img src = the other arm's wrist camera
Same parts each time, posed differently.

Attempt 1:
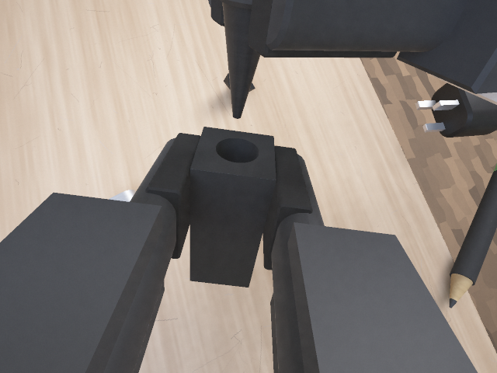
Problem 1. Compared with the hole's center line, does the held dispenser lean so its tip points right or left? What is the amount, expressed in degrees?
0.6° right
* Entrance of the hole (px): [237, 149]
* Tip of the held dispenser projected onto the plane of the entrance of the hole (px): [232, 150]

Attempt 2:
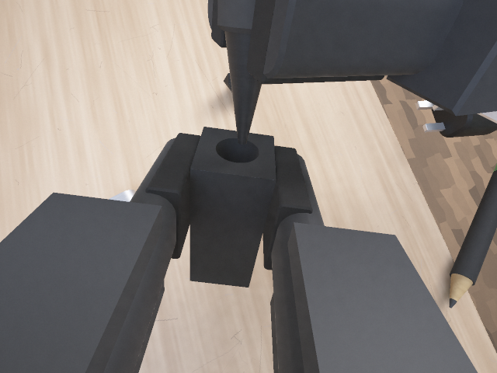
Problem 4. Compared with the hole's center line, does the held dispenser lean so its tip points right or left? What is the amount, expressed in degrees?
3.8° right
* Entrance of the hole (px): [237, 149]
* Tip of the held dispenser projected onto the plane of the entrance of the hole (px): [239, 160]

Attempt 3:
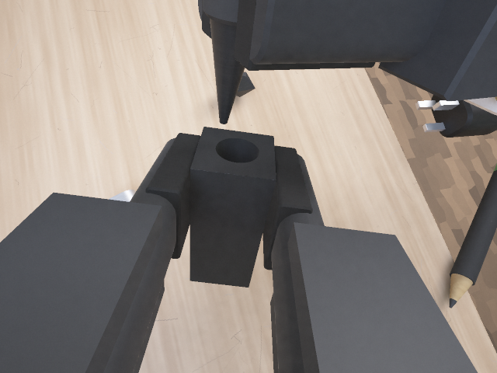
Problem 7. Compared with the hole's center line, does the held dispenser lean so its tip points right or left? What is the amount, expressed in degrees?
1.2° left
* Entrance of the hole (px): [237, 149]
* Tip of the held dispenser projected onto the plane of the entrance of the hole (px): [221, 143]

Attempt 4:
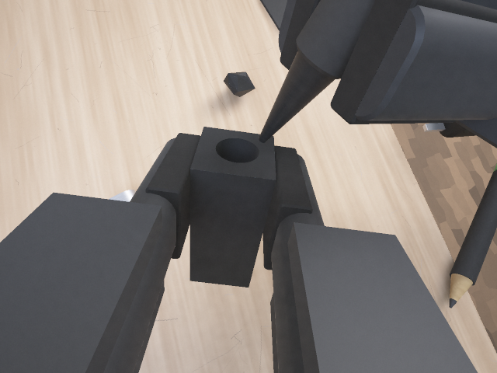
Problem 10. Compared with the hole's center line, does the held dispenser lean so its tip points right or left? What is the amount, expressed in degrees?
20.9° left
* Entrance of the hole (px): [237, 149]
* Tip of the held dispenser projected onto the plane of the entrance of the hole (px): [259, 150]

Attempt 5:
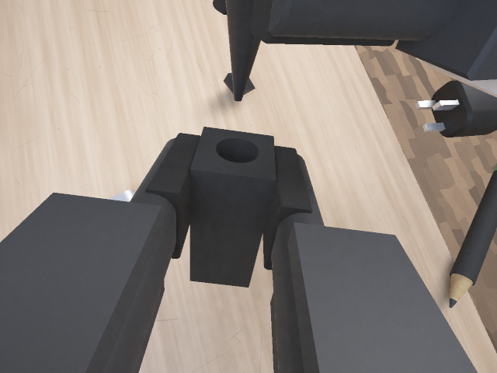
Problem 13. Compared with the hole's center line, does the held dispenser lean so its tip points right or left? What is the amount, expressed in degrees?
0.1° right
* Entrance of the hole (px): [237, 149]
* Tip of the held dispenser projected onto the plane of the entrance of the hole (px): [233, 138]

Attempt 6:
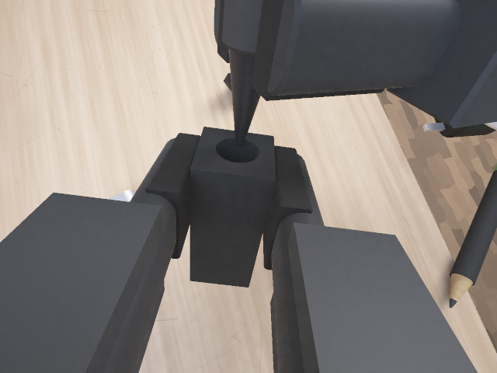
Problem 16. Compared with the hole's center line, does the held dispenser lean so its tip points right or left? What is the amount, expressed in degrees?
0.0°
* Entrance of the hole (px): [237, 149]
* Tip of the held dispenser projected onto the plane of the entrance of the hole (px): [238, 150]

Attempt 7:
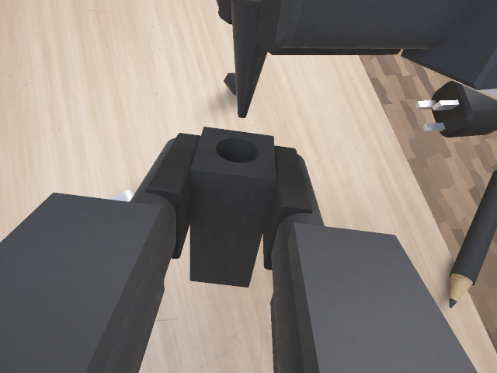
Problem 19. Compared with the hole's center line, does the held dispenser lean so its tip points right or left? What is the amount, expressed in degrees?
0.0°
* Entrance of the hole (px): [237, 149]
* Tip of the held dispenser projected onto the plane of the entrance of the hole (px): [237, 149]

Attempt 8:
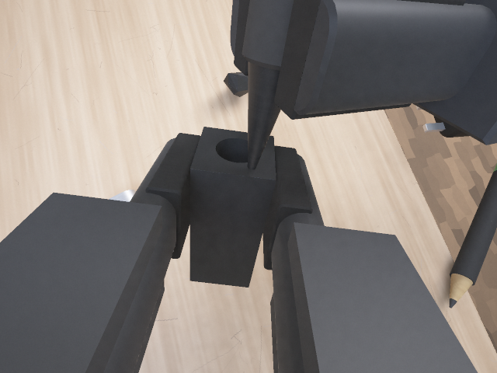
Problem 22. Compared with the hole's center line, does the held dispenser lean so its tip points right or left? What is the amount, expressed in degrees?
1.9° left
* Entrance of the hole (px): [237, 149]
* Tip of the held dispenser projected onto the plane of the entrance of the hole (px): [251, 170]
